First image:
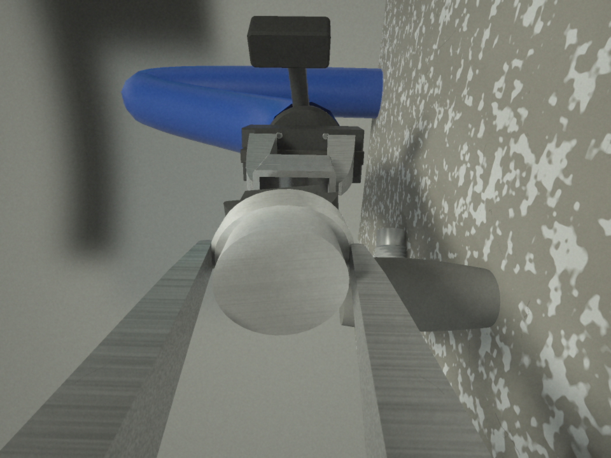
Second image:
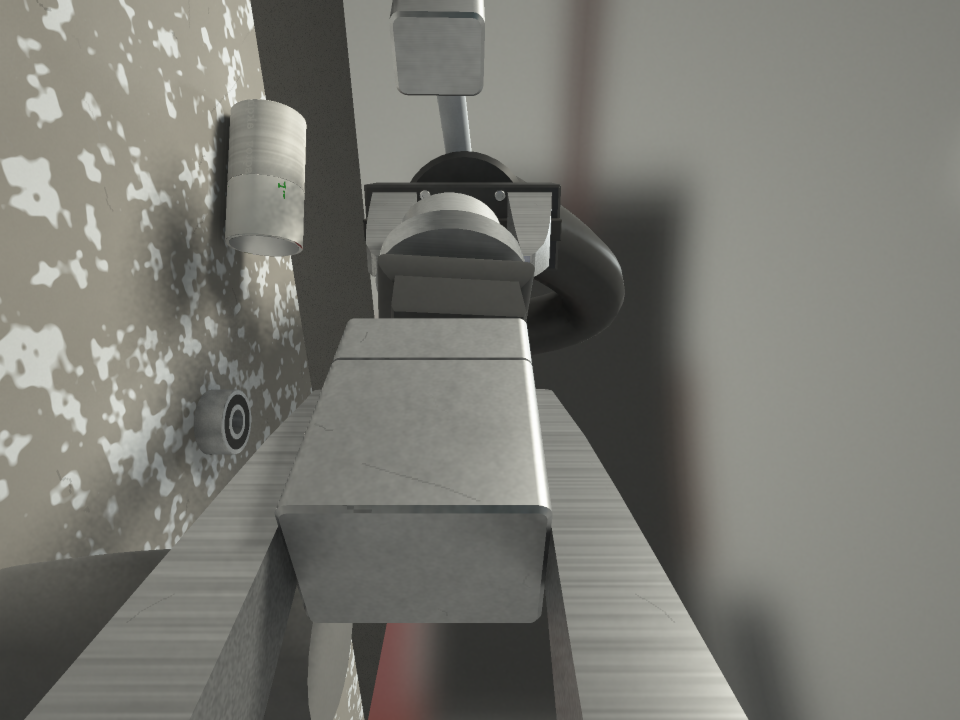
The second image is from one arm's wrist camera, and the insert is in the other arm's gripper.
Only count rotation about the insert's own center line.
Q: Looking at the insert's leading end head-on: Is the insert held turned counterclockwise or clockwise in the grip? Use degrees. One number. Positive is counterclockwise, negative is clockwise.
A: -5.1
